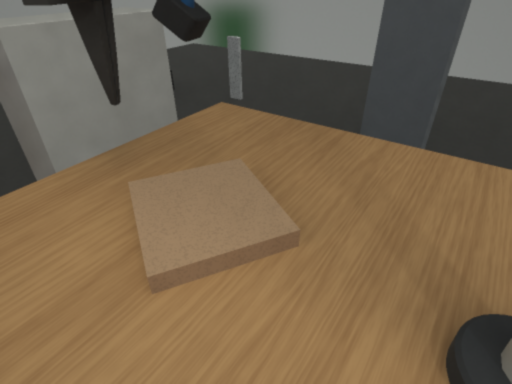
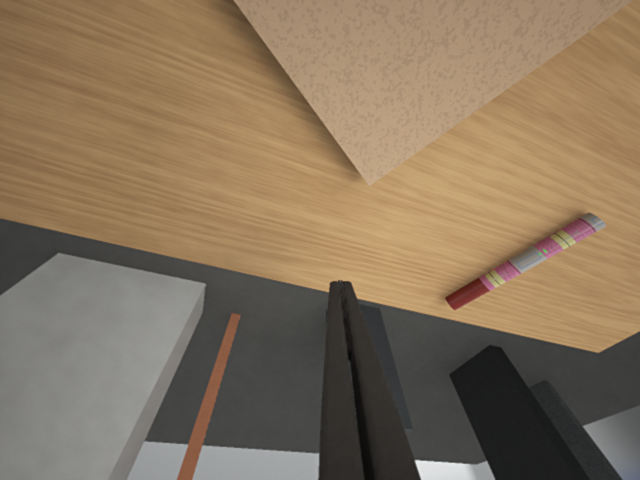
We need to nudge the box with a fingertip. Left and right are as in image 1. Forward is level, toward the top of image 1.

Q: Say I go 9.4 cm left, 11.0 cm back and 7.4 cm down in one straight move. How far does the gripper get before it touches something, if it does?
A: All the way
